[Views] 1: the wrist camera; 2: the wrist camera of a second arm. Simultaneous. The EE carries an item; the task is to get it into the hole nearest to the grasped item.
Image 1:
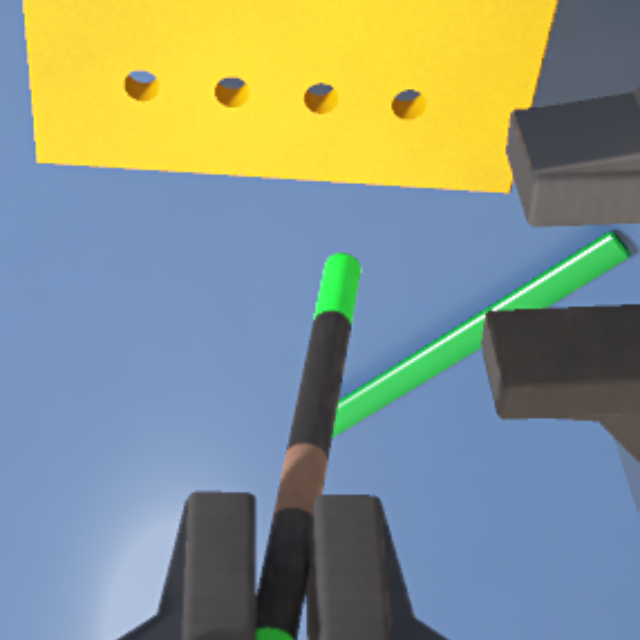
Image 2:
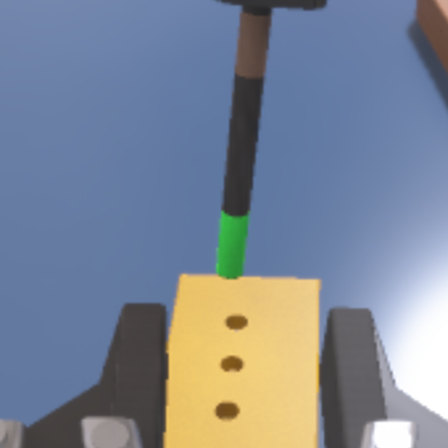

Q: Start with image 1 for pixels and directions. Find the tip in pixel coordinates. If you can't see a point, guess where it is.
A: (342, 268)
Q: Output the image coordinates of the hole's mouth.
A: (321, 98)
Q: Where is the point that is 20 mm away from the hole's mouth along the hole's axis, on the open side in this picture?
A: (325, 188)
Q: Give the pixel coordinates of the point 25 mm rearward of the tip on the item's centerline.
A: (317, 401)
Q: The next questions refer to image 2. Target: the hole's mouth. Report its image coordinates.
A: (227, 410)
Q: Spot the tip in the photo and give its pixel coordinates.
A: (229, 271)
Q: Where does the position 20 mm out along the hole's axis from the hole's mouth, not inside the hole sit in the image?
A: (223, 339)
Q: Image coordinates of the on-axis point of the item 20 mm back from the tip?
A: (240, 161)
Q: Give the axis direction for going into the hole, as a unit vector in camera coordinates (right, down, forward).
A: [-0.02, 0.70, 0.71]
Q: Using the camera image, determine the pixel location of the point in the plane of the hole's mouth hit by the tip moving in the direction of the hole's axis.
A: (234, 416)
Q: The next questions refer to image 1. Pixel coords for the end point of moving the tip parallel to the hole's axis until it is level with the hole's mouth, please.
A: (332, 89)
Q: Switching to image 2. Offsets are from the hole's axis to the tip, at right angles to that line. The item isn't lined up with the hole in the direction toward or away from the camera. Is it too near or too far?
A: Too near
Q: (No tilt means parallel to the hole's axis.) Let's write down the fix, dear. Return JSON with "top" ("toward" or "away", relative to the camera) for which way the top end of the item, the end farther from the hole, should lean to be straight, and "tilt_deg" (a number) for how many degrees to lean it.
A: {"top": "toward", "tilt_deg": 8}
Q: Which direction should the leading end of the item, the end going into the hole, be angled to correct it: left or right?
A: right
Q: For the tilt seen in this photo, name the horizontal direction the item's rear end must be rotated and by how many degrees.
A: Left, 6°
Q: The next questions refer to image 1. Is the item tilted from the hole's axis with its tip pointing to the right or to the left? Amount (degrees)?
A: 8° right
